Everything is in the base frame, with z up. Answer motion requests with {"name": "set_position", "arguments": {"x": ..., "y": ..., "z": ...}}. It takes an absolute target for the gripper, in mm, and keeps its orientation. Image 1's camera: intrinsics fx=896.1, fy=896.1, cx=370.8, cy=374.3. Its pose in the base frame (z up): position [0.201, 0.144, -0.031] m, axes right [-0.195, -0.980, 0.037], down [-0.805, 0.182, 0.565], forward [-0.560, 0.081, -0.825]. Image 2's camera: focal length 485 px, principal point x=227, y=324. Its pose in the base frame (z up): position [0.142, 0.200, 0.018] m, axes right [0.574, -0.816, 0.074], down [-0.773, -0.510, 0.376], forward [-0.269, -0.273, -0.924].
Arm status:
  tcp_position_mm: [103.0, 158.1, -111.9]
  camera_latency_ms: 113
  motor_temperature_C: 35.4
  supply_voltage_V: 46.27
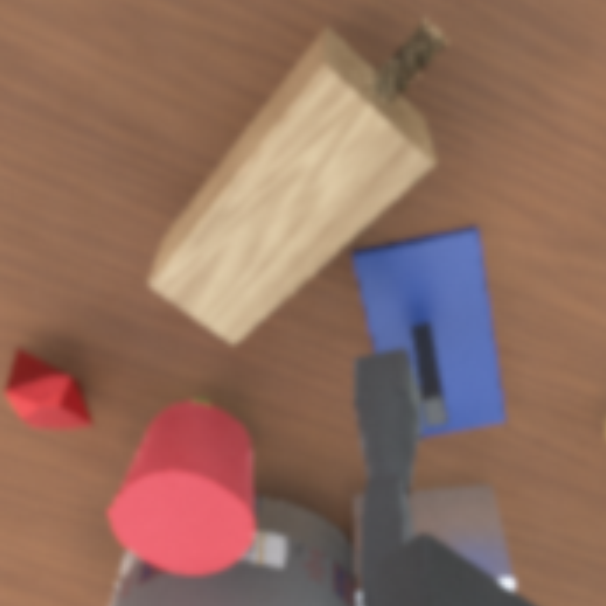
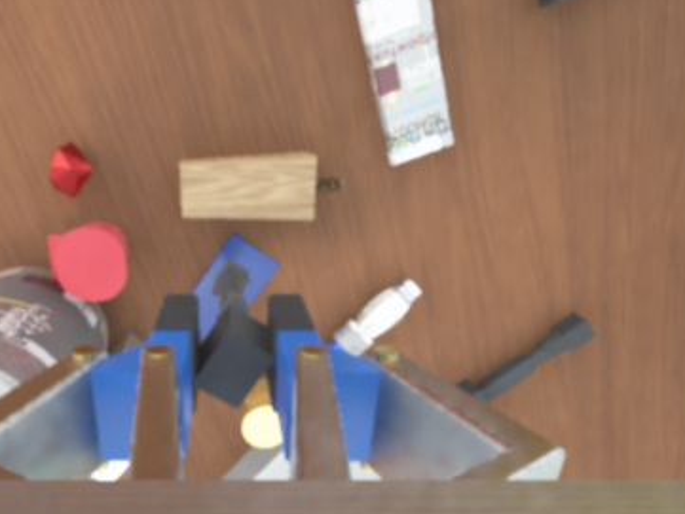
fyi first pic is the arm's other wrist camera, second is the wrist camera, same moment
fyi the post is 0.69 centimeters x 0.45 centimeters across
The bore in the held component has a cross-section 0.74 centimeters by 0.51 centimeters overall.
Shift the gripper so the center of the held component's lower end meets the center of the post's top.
{"name": "set_position", "arguments": {"x": 91.9, "y": 150.7, "z": -112.5}}
